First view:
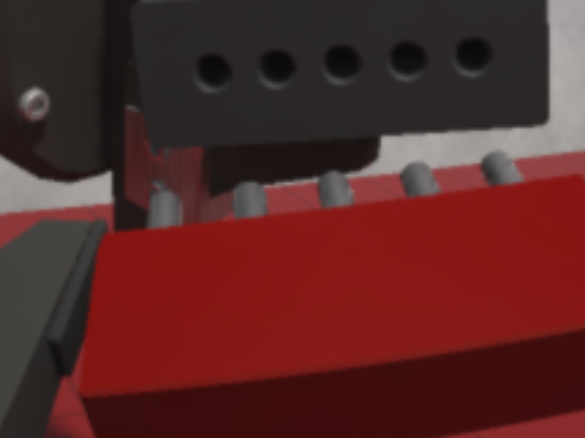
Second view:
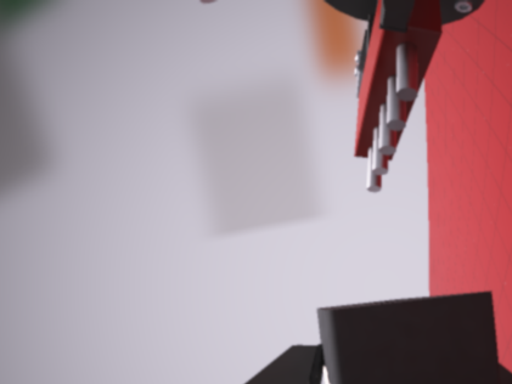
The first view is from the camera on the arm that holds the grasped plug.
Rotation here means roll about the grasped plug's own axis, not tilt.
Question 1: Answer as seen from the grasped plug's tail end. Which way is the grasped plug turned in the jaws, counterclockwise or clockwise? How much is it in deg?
3.4° counterclockwise
